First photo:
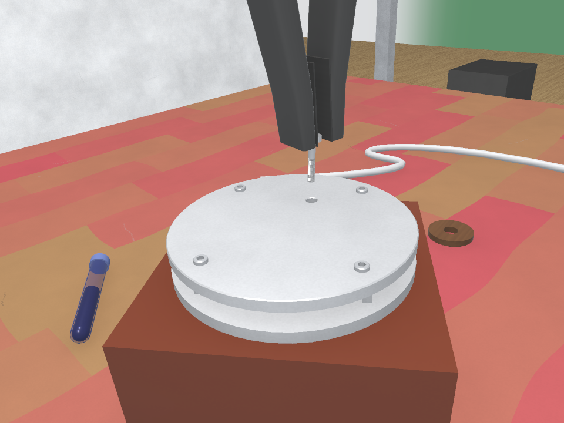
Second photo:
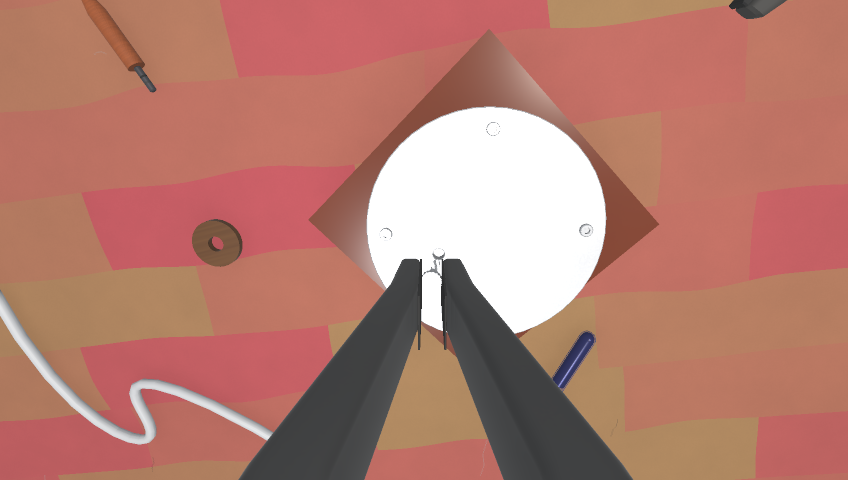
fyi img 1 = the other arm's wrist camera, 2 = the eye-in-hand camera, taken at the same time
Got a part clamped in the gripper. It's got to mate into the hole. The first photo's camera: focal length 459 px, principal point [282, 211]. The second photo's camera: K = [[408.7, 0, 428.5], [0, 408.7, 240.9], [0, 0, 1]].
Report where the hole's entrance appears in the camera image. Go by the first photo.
[311, 199]
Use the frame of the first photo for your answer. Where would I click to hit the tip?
[311, 181]
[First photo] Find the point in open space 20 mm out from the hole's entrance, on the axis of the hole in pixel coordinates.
[310, 153]
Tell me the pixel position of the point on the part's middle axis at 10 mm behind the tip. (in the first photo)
[311, 157]
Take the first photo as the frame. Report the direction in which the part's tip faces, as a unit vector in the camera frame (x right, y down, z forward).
[0.00, 0.90, 0.43]
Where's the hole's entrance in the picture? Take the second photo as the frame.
[438, 254]
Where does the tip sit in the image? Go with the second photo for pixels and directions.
[436, 263]
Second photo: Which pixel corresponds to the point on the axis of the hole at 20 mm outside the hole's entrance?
[437, 271]
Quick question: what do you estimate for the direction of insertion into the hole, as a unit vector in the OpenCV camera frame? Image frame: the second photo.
[0.04, -0.28, 0.96]
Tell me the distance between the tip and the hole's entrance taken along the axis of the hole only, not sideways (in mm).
7.8 mm
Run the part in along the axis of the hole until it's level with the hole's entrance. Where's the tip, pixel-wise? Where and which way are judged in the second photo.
[436, 256]
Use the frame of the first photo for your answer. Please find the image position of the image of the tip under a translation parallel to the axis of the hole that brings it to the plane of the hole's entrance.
[311, 198]
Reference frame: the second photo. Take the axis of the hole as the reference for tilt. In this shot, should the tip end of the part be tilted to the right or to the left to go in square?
It should be tilted to the left.
